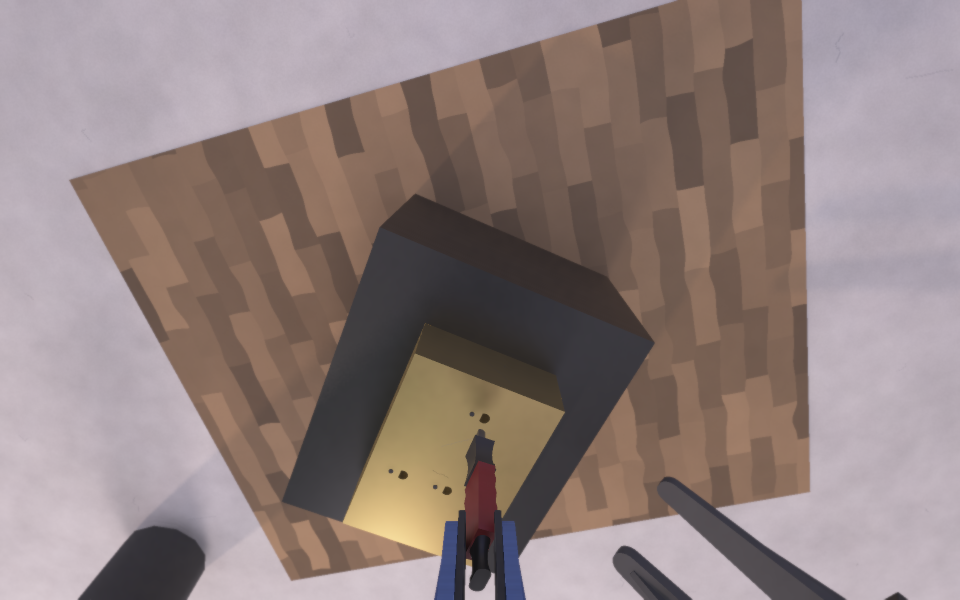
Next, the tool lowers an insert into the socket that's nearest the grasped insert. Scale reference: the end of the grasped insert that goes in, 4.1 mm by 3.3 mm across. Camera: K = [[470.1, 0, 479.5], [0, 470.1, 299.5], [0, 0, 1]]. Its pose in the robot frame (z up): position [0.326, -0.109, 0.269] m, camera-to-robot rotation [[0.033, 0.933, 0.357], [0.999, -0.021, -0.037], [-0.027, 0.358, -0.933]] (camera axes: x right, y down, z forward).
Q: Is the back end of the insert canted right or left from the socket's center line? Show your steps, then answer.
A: Tip at (479, 433)
50 mm back along its center line: (479, 552)
If it were straight, that would be at (474, 550)
The difference has a component of 5.1 px right
At about 3.76 px/mm, that's 5.1 / 3.76 = 1.4 mm
Its back end leans asin(1.4 / 50) = 2° that way, so its tip points left
So: right

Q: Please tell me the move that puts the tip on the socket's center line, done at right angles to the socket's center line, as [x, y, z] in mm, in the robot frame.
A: [0.3, 1.3, 0.0]

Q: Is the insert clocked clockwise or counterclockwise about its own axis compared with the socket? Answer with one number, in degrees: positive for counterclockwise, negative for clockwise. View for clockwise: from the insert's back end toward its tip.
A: +2

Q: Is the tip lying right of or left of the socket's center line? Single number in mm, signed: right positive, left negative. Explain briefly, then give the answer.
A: Tip at (479, 433), socket at (484, 418)
Gap along the axis ≈ 9.6 mm
Pushed straight in, it lands at (480, 417)
Its miss has a component of 3.5 px left
Scale that way ≈ 2.61 px/mm
Offset = 3.5 / 2.61 = 1.3 mm
So: -1.3

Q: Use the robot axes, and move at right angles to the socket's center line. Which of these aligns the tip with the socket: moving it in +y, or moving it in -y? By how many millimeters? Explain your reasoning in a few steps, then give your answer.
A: Move right ≈ 1.3 mm, along [0.06, 1.00, 0.00]
Move away from the camera ≈ 0.2 mm, along [1.00, -0.06, 0.00]
y: 1.3 × 1.0 + 0.2 × -0.06 = 1.3 mm
So: +y, 1.3 mm

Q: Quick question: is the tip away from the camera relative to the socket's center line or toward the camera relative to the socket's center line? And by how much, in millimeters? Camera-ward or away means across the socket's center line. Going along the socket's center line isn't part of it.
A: toward, 0.2 mm

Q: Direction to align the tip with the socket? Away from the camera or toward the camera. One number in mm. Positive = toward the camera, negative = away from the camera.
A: -0.2

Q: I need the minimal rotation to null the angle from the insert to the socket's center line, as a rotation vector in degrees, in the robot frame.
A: [2, -1, 0]

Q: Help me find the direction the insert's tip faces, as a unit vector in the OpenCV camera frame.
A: [0.00, -0.37, 0.93]

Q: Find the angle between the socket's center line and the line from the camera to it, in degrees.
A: 35°

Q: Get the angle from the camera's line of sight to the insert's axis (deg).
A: 38°

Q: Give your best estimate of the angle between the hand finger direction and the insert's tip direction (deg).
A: 0°
